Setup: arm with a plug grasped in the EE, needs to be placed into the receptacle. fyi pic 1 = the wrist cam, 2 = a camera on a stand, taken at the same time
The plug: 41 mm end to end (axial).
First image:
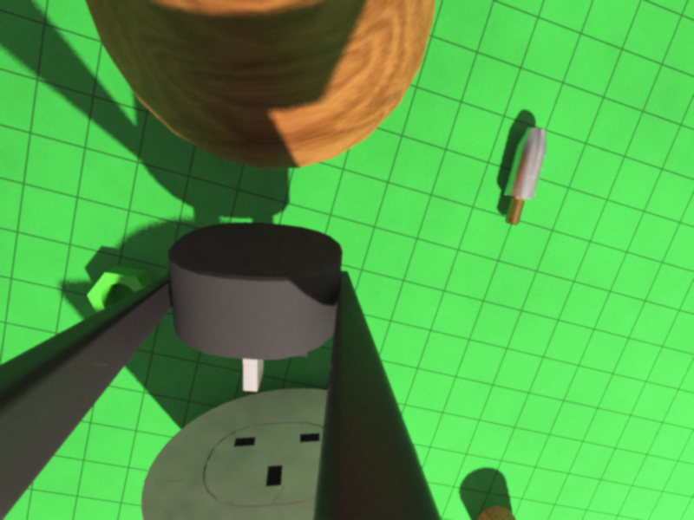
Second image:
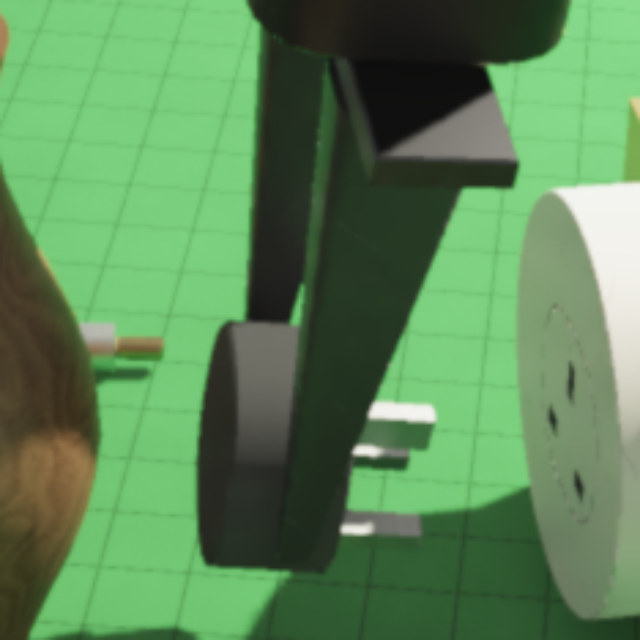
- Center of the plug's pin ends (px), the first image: (259, 368)
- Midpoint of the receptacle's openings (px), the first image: (275, 458)
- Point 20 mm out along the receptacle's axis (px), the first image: (273, 402)
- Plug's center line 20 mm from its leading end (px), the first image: (259, 311)
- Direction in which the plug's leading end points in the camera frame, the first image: [-0.08, 0.93, 0.36]
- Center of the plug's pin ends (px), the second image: (423, 457)
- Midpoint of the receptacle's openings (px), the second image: (568, 413)
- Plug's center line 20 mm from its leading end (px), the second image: (322, 450)
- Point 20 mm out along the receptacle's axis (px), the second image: (469, 422)
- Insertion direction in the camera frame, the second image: [0.97, -0.07, 0.24]
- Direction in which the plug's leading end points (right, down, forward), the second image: [0.96, 0.09, 0.27]
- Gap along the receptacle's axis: 29.8 mm
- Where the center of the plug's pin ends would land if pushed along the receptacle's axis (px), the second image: (572, 443)
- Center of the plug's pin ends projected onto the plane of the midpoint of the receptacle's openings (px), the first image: (263, 451)

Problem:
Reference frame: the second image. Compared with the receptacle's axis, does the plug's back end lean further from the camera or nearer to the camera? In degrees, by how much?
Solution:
Nearer, 2°

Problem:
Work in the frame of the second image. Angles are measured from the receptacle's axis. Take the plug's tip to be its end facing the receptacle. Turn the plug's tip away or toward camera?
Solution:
toward

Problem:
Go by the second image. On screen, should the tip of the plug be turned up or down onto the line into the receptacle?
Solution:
up

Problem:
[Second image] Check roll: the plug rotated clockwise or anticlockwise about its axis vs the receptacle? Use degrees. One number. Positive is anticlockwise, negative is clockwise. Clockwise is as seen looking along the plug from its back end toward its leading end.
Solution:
-7

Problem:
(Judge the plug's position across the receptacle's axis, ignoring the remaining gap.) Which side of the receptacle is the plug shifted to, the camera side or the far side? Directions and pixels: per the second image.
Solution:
The camera side, 0.9 mm.

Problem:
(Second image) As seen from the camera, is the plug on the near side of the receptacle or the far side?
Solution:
near

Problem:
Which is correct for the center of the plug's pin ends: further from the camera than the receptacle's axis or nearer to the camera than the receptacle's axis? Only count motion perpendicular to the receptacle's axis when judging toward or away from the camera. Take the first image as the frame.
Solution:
Further

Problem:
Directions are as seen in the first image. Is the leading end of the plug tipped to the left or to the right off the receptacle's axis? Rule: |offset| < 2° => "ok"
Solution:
Left

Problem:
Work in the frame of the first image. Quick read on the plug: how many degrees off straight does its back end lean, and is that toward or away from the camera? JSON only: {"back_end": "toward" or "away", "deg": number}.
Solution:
{"back_end": "toward", "deg": 9}

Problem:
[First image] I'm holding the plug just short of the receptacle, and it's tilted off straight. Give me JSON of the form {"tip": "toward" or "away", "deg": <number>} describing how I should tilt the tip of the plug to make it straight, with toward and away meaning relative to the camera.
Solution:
{"tip": "toward", "deg": 9}
